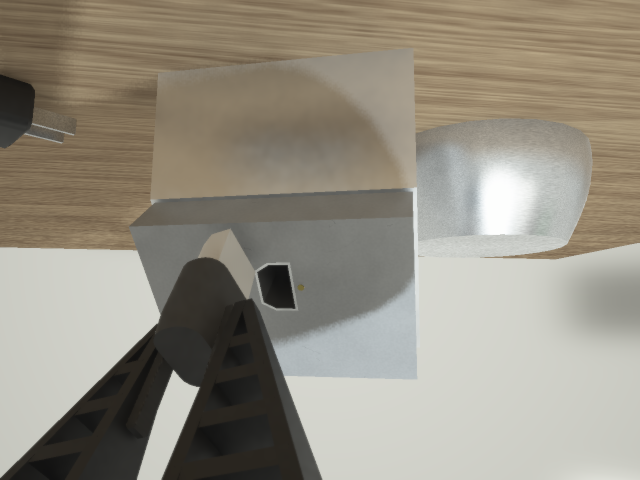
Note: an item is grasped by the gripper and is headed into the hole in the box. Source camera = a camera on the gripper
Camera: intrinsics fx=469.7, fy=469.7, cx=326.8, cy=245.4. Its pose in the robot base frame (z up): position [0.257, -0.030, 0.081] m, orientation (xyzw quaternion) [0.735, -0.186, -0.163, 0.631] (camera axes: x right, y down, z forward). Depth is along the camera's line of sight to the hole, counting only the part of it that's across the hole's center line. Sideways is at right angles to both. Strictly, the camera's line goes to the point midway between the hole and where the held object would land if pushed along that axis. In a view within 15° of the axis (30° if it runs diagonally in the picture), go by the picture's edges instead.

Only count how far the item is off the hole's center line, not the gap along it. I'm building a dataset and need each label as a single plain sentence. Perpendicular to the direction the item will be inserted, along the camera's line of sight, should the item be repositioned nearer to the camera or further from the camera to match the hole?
It should be repositioned further from the camera.

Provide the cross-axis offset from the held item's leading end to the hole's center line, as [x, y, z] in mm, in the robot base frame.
[6.9, -11.7, 11.3]

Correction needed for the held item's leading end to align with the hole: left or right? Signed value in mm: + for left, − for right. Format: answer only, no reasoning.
-16.4

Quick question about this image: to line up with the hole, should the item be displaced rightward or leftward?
It should be displaced rightward.

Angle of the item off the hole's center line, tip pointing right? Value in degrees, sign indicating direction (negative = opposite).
-8

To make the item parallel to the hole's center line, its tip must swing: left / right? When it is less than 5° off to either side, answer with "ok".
Right

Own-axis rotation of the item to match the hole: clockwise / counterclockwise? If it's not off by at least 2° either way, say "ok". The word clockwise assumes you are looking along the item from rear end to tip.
Clockwise

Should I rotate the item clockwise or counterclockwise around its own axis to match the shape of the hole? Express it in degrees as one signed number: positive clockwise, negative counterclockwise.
+14

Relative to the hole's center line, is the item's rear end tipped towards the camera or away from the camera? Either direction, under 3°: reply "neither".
neither

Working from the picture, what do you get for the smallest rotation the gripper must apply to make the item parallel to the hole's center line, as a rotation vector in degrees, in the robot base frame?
[-6, -2, 4]

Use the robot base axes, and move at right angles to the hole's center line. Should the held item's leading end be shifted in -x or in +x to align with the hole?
+x
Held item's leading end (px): (228, 255)
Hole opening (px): (276, 287)
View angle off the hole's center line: 38°
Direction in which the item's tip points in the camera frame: [0.04, -0.57, 0.82]
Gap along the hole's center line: 4.8 mm
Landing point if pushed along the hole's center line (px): (233, 246)
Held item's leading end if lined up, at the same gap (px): (272, 296)
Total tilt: 8°
